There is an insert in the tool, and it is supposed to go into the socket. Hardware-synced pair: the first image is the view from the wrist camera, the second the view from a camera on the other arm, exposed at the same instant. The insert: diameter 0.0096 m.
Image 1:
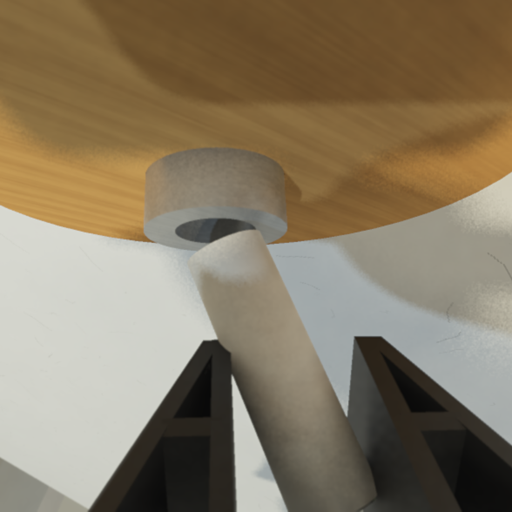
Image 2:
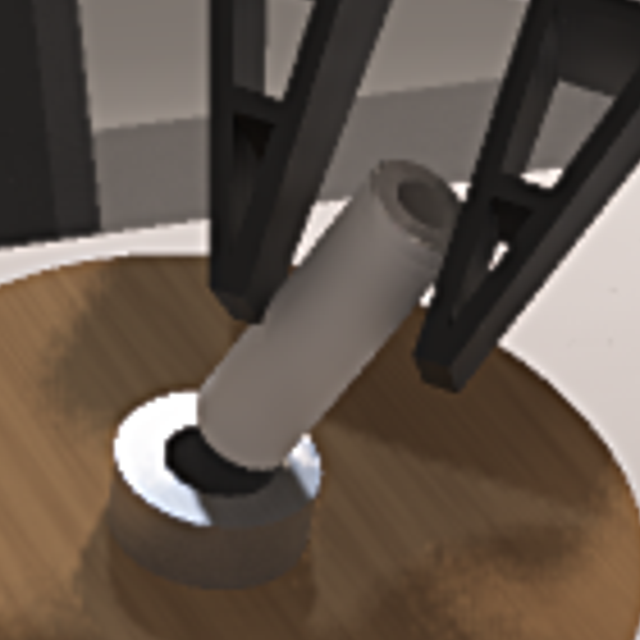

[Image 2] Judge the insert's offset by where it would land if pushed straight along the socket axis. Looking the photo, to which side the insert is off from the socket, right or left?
Right
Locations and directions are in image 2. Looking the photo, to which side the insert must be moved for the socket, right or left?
Left
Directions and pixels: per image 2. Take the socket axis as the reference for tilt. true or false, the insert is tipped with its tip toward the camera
false
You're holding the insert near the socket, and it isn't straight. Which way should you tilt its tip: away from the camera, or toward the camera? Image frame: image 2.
toward
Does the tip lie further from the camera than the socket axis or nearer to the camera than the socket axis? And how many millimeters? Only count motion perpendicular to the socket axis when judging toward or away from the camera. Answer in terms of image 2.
further, 1.7 mm
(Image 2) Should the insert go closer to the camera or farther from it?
Closer
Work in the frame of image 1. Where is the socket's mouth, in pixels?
(215, 231)
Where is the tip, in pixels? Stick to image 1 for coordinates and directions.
(224, 248)
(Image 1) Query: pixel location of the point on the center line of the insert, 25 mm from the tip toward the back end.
(317, 461)
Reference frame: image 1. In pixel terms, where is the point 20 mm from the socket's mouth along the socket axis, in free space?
(217, 402)
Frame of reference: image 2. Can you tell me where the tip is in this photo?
(242, 424)
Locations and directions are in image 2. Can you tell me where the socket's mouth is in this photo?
(219, 458)
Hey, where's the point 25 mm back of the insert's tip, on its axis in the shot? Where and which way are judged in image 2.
(391, 243)
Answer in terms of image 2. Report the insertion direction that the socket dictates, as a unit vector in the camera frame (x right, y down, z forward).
[-0.20, 0.73, 0.65]
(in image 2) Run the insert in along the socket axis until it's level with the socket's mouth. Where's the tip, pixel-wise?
(237, 449)
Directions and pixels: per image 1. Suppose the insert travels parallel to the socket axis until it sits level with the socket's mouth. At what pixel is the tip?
(223, 226)
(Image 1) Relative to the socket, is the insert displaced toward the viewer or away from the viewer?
Toward the viewer
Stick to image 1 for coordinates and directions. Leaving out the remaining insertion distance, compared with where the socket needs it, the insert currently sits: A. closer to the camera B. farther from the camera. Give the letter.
A
